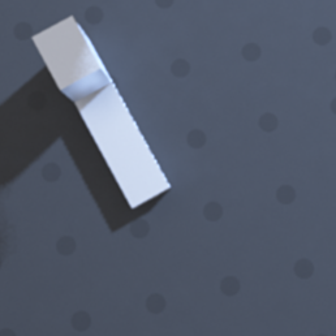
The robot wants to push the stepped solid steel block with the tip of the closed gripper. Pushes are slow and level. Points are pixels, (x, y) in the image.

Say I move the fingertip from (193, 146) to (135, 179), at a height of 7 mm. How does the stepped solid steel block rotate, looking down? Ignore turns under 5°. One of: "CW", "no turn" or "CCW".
CW
